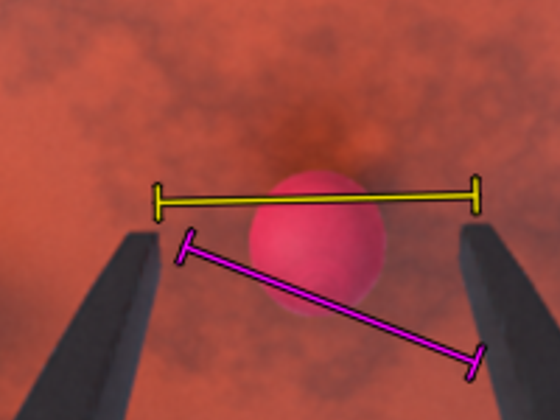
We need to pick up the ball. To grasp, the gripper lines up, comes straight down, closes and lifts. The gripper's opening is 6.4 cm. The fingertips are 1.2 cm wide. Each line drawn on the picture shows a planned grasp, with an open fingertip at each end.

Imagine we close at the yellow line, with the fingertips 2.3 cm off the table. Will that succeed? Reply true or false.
false
